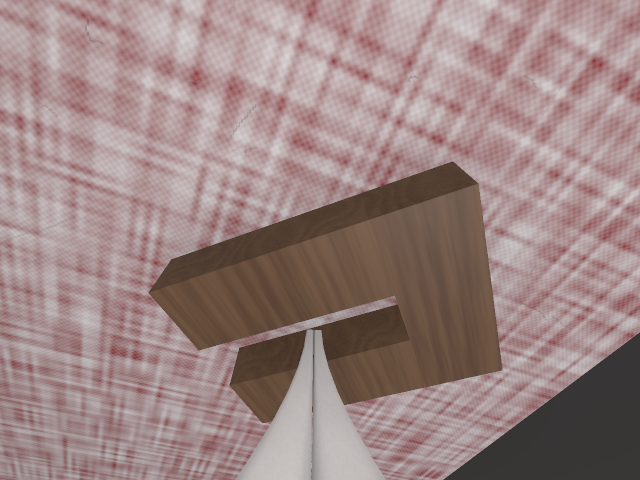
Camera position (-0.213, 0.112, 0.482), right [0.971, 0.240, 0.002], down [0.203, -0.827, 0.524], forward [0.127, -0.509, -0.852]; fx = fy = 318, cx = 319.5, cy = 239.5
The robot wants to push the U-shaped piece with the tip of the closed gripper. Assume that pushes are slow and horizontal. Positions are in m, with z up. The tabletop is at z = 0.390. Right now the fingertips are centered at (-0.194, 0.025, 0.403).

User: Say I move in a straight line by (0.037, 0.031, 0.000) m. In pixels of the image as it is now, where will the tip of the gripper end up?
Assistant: (445, 291)

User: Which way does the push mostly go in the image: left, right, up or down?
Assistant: right

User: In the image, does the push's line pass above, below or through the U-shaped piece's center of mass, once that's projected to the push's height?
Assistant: Through it

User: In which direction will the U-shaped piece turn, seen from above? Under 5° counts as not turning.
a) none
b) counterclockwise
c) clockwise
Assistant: a
